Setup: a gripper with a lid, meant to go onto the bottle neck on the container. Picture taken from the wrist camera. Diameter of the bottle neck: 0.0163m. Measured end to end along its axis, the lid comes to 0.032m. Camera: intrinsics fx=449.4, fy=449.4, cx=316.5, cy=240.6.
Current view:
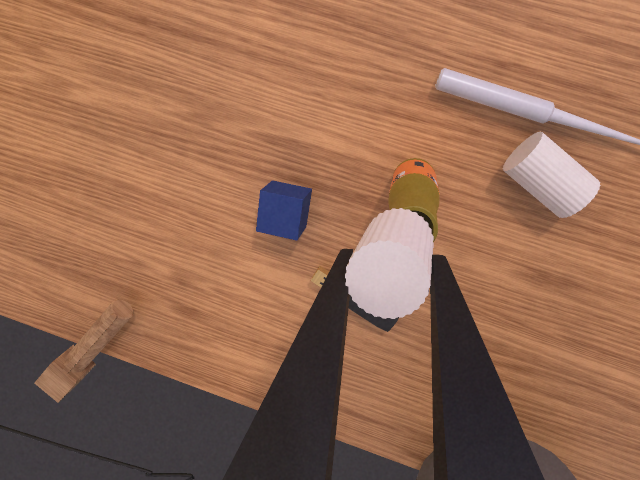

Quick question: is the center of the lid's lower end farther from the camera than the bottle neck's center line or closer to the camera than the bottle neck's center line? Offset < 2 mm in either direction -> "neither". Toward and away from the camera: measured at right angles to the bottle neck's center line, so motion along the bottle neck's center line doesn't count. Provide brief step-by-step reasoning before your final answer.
Leading end at (398, 240), bottle neck at (413, 229)
Gap along the axis ≈ 11.7 mm
Pushed straight on, it lands at (400, 228)
Its miss has a component of 0.7 px closer to the camera
Scale that way ≈ 2.81 px/mm
Offset = 0.7 / 2.81 = 0.2 mm
Final answer: neither
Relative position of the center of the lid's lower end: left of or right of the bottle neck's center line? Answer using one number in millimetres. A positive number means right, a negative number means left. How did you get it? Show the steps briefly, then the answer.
Leading end at (398, 240), bottle neck at (413, 229)
Gap along the axis ≈ 11.7 mm
Pushed straight on, it lands at (400, 228)
Its miss has a component of 13.1 px left
Scale that way ≈ 3.05 px/mm
Offset = 13.1 / 3.05 = 4.3 mm
Final answer: -4.3
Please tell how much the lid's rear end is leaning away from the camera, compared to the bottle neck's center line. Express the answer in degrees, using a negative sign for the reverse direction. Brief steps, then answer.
If it were straight, the lid would be seen about 21° from end-on
It's seen about 19° from end-on
Its rear end leans 21 - 19 = 2° closer to the camera, so its leading end points farther from the camera
Final answer: -2
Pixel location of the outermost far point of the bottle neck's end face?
(411, 251)
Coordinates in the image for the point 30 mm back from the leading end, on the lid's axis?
(387, 277)
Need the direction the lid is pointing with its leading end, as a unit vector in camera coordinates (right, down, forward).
[0.26, -0.31, 0.91]
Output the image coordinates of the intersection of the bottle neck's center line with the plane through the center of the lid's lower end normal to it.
(412, 242)
